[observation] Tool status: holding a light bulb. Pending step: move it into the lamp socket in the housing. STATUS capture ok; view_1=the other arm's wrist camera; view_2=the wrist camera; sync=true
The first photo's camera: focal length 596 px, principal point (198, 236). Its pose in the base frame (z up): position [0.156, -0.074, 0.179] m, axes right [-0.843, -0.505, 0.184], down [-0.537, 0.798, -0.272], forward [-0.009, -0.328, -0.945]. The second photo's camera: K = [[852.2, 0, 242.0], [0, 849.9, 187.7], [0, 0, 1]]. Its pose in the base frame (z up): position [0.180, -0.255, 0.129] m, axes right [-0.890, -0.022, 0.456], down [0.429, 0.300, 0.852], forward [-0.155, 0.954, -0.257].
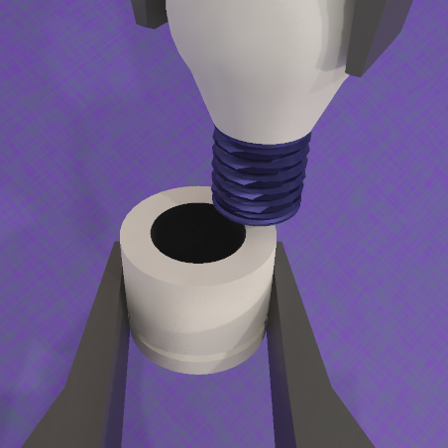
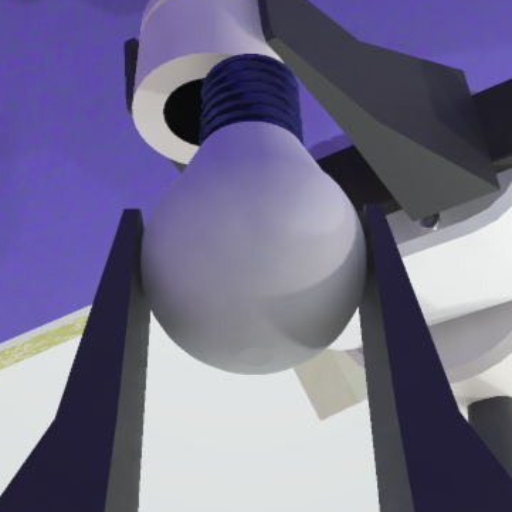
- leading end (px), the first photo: (255, 201)
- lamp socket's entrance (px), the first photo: (198, 231)
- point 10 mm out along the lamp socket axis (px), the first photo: (198, 186)
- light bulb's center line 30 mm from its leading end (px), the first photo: (269, 42)
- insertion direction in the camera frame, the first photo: [0.00, 0.77, 0.64]
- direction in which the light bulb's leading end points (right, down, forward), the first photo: [-0.01, 0.78, 0.63]
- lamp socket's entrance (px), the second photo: (212, 114)
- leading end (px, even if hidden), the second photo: (250, 89)
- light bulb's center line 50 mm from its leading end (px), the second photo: (255, 341)
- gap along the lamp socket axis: 0.37 cm
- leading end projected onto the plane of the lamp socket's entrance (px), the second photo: (249, 75)
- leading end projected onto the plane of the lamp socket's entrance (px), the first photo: (254, 216)
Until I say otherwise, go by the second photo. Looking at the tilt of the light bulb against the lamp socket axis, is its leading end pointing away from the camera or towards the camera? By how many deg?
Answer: away, 1°
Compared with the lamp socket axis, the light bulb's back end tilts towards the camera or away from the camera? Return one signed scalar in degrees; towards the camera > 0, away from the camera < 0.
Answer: 1
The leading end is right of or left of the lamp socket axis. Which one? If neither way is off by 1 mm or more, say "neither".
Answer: right
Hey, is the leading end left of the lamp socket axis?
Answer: no
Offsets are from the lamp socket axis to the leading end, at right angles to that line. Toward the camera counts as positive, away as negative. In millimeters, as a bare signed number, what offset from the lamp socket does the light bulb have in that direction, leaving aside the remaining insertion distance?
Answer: 9.4
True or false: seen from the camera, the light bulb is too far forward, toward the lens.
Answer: True
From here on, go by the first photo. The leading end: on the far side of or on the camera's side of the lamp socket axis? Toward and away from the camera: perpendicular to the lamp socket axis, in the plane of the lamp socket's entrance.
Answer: far side
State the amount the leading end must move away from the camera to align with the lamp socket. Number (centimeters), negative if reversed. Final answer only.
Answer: -0.49
